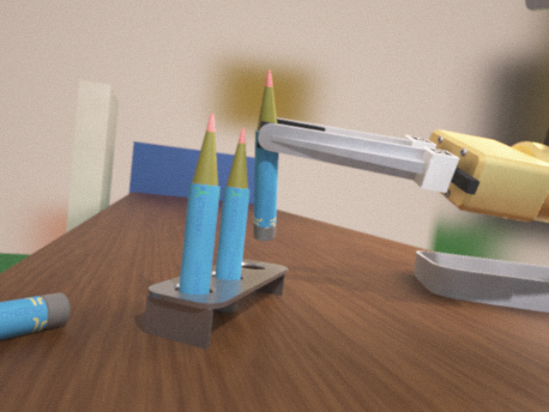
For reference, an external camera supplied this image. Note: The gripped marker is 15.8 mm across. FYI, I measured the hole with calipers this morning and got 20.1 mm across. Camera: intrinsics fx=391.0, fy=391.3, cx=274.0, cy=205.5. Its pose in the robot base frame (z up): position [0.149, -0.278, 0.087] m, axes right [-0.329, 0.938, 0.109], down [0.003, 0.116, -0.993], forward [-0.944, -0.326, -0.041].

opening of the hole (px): (252, 265)
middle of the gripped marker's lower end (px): (264, 236)
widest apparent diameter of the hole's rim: 28 px
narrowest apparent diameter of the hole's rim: 6 px
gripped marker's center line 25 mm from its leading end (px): (265, 204)
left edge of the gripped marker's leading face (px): (254, 236)
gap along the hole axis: 21.7 mm
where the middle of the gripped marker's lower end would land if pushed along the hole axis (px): (261, 266)
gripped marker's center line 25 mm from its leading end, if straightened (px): (268, 202)
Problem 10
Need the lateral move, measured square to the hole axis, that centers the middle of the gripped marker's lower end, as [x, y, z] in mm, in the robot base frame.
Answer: [2.7, -5.8, 0.0]
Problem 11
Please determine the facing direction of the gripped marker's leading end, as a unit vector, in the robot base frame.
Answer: [-0.34, -0.05, -0.94]
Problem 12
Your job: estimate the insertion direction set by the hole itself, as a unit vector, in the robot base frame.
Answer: [0.00, 0.00, -1.00]
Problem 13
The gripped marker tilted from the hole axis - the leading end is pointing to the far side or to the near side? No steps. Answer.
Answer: far side
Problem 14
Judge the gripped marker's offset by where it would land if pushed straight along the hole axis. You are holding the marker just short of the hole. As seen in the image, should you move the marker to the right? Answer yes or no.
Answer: No
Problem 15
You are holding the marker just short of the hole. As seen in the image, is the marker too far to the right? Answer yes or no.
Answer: Yes
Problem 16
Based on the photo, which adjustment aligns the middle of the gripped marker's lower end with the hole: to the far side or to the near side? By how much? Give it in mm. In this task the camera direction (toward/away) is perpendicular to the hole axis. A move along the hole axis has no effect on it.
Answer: Unclear from this view: somewhere between 10.0 mm to the near side and 5.0 mm to the far side. I'd look again from closer, or from another side.
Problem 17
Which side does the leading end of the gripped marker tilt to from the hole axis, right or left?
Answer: right
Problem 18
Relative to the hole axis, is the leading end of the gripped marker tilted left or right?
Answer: right
